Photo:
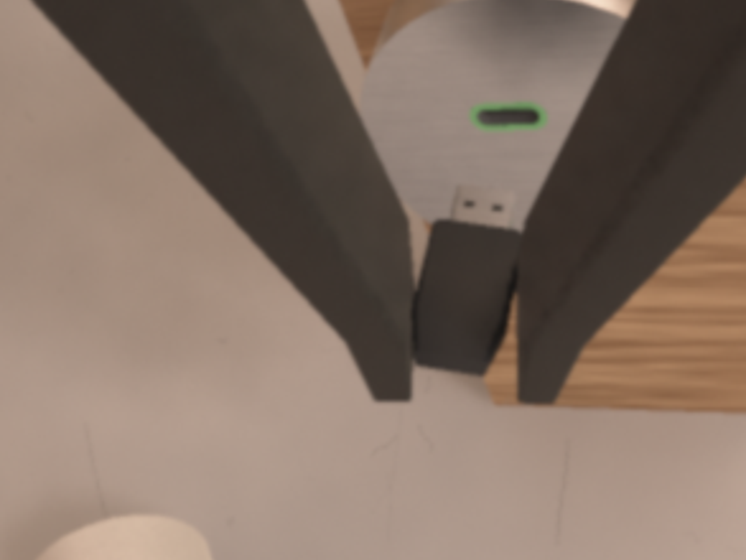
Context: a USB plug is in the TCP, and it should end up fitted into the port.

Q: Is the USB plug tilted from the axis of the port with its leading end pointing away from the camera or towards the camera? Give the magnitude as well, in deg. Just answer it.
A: 3° towards
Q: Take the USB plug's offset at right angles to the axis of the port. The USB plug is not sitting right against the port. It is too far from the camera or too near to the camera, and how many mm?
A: Too far from the camera, by 2 mm.
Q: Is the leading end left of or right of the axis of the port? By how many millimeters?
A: 0 mm
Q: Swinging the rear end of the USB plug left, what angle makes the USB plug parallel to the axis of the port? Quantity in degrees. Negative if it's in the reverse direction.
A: +1
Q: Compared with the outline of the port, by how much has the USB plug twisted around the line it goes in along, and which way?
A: Clockwise, 14°.
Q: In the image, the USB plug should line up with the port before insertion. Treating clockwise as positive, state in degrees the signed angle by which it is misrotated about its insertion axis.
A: +14°
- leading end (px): (487, 192)
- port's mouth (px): (508, 116)
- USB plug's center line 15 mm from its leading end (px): (467, 286)
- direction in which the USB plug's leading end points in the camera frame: [0.17, -0.86, 0.48]
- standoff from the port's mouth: 12 mm
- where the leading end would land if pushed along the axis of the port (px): (504, 125)
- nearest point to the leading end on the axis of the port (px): (491, 183)
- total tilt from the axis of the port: 3°
